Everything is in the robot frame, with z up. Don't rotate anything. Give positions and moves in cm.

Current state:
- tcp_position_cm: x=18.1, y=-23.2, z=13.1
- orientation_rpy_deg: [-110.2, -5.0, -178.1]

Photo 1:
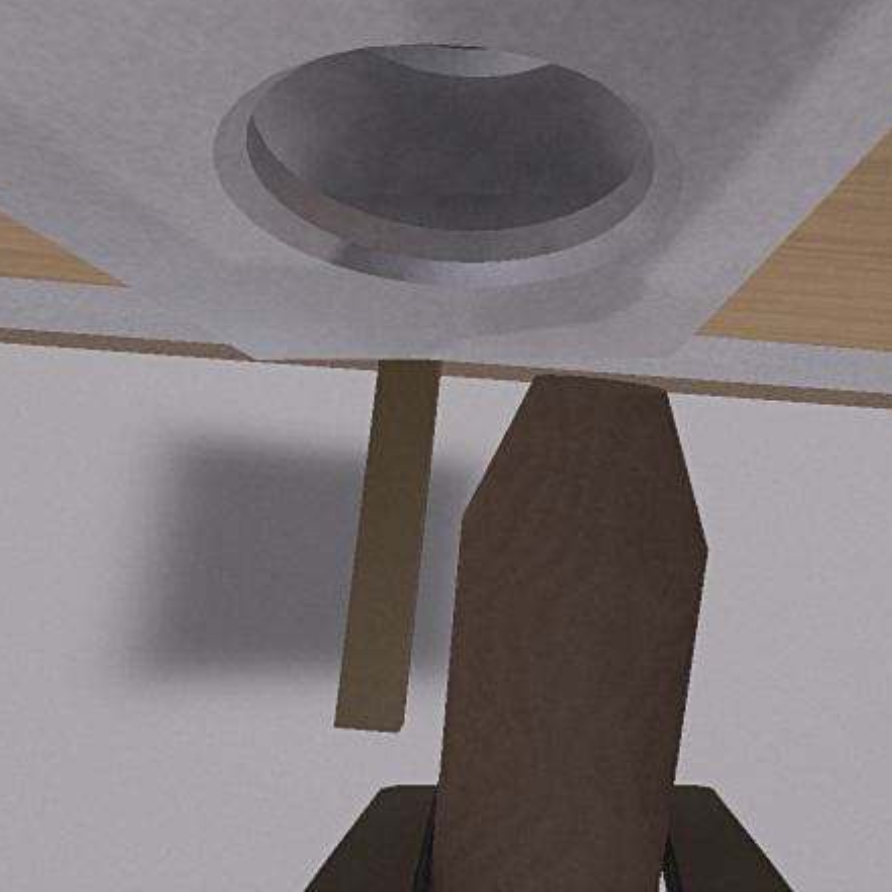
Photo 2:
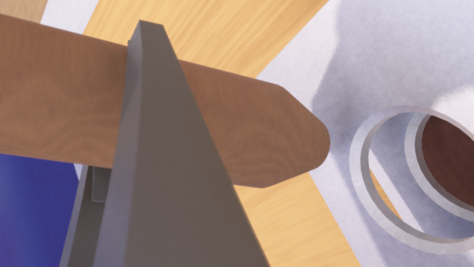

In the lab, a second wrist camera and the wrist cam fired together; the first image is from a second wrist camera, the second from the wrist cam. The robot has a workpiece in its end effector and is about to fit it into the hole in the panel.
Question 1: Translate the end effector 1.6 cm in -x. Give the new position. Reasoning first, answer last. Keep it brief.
Now at x=18.1, y=-23.2, z=13.1
Move by x=-1.6, y=0.0, z=0.0
x: 18.1 - 1.6 = 16.5
y: -23.2 + 0.0 = -23.2
z: 13.1 + 0.0 = 13.1
So: x=16.5, y=-23.2, z=13.1

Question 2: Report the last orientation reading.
[-110.2, -5.0, -178.1]
